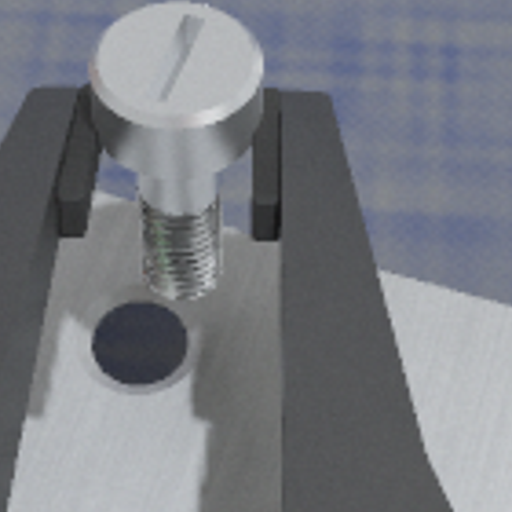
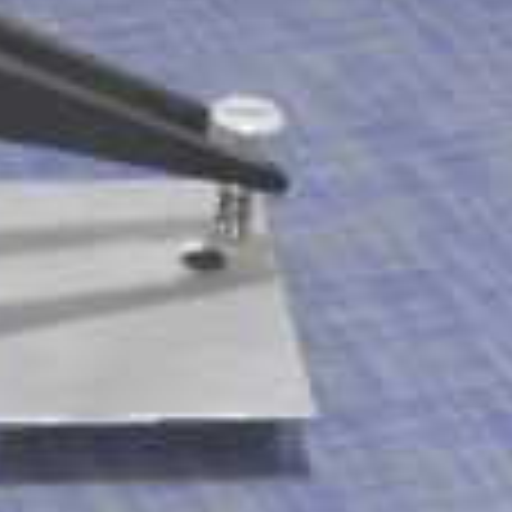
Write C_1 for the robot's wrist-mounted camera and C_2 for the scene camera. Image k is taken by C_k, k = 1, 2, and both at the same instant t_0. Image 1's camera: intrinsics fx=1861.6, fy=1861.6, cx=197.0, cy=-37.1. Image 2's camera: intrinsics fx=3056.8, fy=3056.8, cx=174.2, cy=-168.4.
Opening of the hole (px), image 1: [139, 337]
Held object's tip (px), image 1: [182, 269]
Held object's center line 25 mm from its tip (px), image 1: [176, 95]
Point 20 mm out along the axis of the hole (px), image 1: [130, 221]
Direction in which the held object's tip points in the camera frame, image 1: [0.01, 0.73, 0.69]
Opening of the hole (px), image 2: [203, 256]
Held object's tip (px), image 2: [231, 238]
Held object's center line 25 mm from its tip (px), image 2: [245, 133]
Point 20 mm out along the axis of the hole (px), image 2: [208, 173]
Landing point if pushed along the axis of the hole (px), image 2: [230, 262]
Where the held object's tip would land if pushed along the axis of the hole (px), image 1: [183, 301]

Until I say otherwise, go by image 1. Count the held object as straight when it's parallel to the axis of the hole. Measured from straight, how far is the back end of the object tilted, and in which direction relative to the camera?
4°, away from the camera

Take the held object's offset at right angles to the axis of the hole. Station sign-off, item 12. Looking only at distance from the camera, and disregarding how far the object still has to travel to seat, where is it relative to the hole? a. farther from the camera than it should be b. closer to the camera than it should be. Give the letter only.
a

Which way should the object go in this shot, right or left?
It should go left.

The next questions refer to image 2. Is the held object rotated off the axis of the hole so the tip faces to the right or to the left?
Left

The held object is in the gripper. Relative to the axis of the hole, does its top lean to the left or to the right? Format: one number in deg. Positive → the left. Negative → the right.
-4
